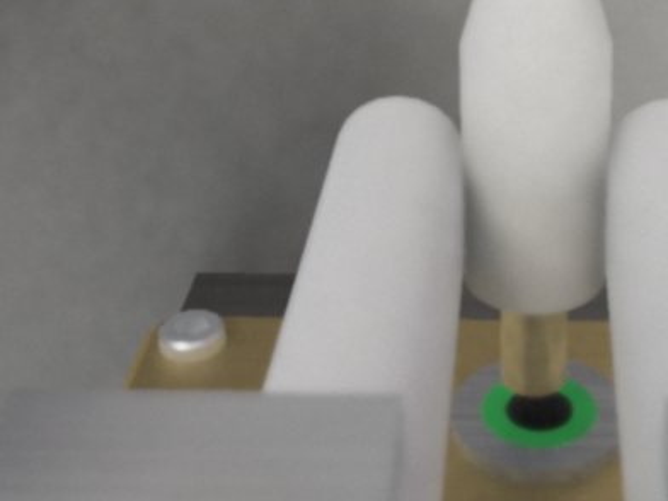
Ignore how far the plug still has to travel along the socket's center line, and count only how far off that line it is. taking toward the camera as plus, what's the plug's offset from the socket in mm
+1.9 mm
